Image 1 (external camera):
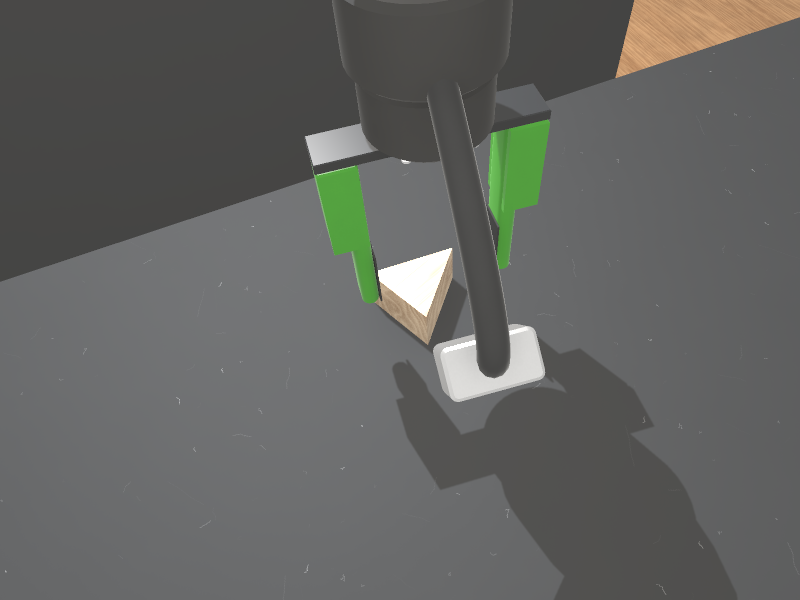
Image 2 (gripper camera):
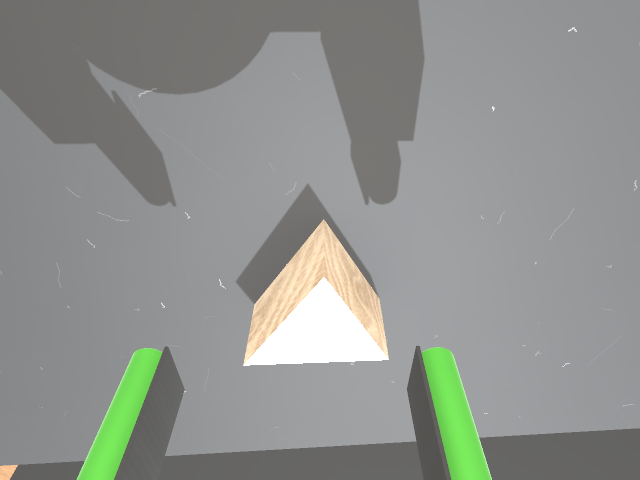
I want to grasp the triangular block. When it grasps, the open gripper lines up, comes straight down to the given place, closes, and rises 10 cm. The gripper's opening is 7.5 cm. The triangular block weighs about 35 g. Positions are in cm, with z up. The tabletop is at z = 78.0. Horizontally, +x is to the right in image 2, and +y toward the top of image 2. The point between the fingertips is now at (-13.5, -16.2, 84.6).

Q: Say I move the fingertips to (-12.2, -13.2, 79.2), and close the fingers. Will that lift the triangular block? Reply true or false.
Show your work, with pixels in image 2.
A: Open fingertips: (232, 201) and (429, 199)
Their height above the table: 1.2 cm
Way in: clear.
Between the pads: nothing. They close 0.5 cm to the side of it.
Answer: false

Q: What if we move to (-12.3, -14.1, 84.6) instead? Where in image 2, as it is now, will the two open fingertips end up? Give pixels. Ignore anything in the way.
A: (201, 328) and (462, 327)

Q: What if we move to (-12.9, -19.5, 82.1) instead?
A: (225, 365) and (403, 365)

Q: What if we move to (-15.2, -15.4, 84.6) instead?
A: (114, 353) and (356, 352)

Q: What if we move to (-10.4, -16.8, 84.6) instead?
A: (272, 383) and (500, 382)

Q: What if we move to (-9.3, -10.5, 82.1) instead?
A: (303, 176) and (570, 174)

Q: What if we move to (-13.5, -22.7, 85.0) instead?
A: (208, 472) and (390, 472)

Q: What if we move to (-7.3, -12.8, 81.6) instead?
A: (367, 228) and (597, 227)
